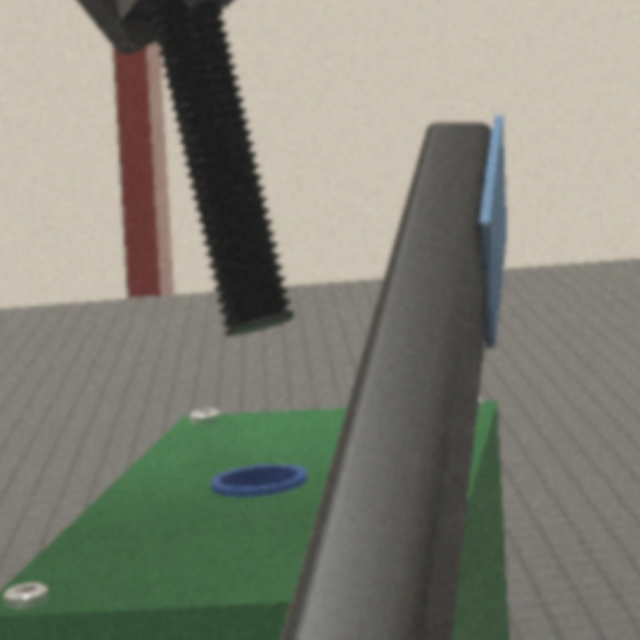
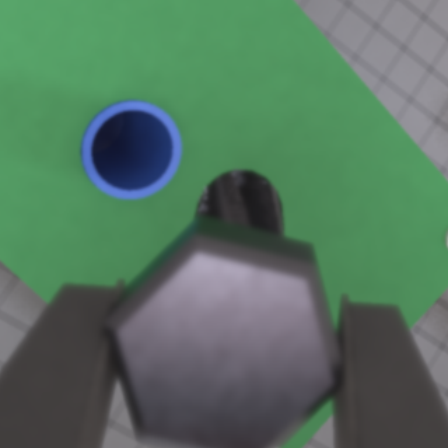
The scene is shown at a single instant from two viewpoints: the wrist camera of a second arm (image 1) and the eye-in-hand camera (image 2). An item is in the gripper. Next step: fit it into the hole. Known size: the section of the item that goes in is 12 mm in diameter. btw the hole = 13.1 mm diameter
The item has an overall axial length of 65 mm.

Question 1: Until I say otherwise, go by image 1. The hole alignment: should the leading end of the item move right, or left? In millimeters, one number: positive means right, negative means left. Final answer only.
-1.5

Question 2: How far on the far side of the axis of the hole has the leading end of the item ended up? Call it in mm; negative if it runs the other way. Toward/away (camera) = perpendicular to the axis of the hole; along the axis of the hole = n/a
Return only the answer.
-10.5

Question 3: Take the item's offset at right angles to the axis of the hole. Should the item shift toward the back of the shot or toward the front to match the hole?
Toward the back

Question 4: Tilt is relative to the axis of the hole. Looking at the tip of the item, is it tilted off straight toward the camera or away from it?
Toward

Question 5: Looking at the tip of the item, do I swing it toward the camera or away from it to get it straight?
Away

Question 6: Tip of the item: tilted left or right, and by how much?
Right by 9.7°

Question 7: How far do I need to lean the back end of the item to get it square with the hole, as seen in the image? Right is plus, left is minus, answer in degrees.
9.7°
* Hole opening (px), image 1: (258, 476)
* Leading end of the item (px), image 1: (260, 327)
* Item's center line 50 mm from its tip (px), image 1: (191, 35)
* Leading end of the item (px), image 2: (240, 209)
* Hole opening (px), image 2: (132, 150)
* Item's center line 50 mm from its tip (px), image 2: (231, 307)
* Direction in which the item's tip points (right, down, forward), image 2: [-0.11, -0.10, 0.99]
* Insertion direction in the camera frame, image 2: [-0.42, -0.11, 0.90]
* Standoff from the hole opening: 26.9 mm
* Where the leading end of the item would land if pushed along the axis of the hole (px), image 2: (191, 176)
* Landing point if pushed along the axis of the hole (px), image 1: (269, 492)
